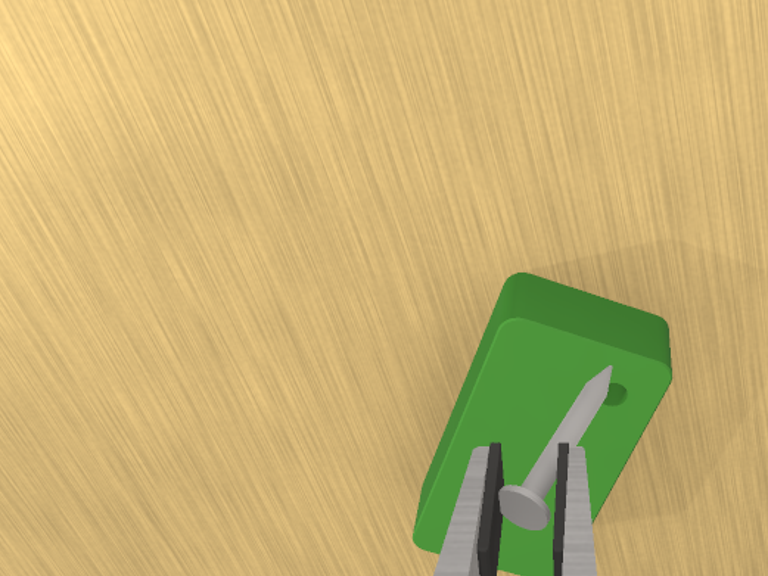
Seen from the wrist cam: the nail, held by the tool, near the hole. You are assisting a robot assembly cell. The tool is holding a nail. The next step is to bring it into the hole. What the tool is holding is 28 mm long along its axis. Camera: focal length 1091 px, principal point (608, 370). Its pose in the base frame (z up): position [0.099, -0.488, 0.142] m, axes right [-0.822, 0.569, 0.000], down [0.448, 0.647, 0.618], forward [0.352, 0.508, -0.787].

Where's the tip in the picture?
(610, 366)
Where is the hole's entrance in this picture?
(612, 394)
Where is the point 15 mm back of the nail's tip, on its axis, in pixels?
(565, 439)
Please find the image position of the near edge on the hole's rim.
(612, 382)
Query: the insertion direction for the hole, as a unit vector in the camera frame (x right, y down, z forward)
[0.00, -0.62, 0.79]
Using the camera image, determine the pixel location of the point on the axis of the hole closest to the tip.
(612, 419)
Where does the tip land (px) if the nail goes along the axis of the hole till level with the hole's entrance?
(610, 342)
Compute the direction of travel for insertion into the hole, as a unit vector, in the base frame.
[0.00, 0.00, -1.00]
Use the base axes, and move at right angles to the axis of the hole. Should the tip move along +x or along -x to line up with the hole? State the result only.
+x
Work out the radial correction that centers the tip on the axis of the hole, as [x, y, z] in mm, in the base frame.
[5.5, 8.3, 0.0]
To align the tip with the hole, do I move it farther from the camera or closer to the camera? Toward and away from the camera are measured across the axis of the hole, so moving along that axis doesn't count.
farther
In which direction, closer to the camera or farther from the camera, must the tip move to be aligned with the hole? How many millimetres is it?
10 mm farther
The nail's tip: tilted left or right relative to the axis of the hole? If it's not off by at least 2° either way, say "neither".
right
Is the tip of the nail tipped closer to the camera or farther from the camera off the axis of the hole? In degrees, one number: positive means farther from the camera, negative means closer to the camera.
-8
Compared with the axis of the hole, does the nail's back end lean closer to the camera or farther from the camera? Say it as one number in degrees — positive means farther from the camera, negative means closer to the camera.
8
